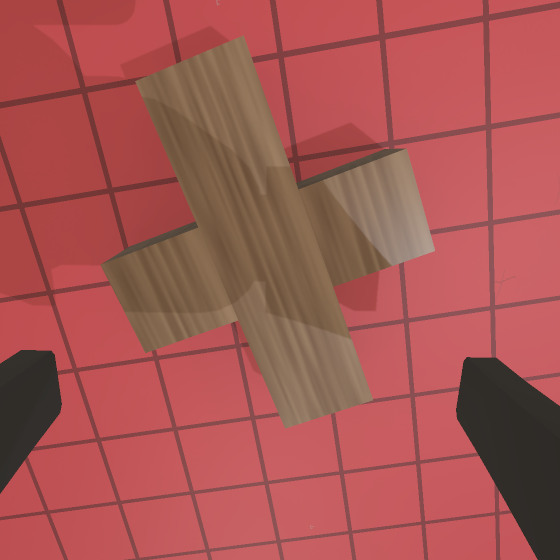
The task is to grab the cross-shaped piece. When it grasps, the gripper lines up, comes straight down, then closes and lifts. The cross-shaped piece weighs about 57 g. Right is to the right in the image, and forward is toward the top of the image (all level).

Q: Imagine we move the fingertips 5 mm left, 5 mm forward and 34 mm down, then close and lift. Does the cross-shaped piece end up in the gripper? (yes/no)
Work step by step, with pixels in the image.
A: Open fingertips: [93, 310] and [400, 315]
Their height above the table: 6 mm
Way in: clear.
The fingers overlap it by 17 mm from their tips.
Width at the pads: 65 mm
Once gripped, the pads press on it about 20° from head-on.
Weight: about 57 g
Center of mass: [268, 248], 22 mm horizontally from the middle of where it's gripped
The pads can hold that.
Answer: yes

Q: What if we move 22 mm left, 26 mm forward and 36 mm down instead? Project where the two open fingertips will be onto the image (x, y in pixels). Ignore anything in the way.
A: [31, 240] and [349, 246]

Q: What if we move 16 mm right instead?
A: [127, 379] and [527, 386]

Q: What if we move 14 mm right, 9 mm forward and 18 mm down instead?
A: [139, 314] and [488, 320]

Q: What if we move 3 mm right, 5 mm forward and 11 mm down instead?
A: [88, 340] and [458, 346]

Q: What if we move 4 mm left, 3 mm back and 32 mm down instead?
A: [98, 335] and [404, 340]
